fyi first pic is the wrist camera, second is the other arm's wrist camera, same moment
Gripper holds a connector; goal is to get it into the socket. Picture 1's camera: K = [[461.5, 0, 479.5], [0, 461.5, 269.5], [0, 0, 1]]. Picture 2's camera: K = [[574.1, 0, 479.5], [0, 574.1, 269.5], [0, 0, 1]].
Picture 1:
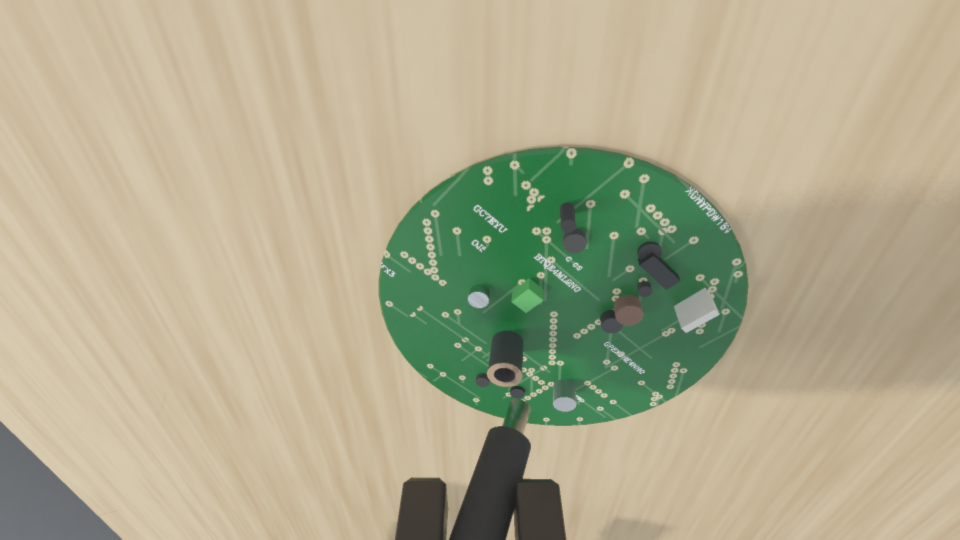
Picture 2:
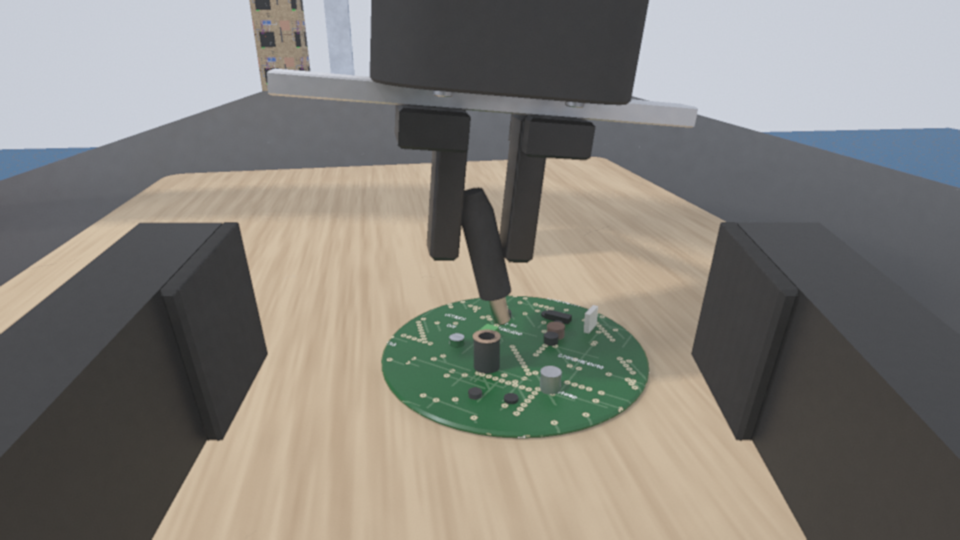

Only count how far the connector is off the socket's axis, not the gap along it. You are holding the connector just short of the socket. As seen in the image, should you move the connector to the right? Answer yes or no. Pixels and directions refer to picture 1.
No

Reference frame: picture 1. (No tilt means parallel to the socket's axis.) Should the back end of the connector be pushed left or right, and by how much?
Right, 12°

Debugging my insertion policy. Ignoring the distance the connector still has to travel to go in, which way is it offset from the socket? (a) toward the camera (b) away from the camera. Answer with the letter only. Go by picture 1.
b
